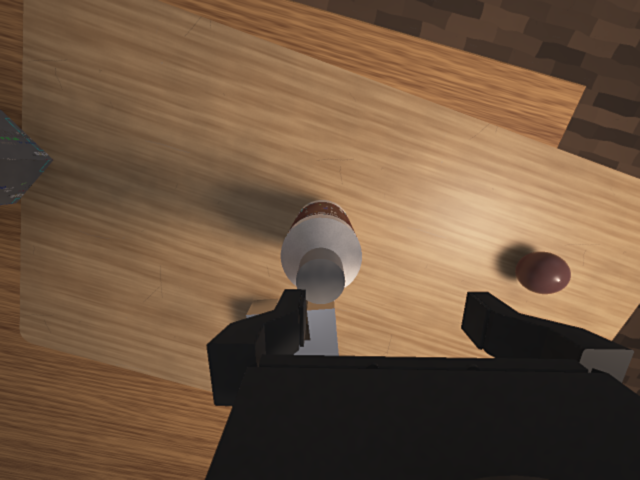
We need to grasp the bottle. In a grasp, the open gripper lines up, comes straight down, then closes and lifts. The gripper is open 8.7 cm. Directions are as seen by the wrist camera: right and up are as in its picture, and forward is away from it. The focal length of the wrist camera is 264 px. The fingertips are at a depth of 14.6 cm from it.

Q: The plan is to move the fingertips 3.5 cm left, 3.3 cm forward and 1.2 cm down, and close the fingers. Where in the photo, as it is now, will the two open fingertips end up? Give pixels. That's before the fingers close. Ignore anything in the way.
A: (257, 313) and (384, 315)

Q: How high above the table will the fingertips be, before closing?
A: 11.2 cm

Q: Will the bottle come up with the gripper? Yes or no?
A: No
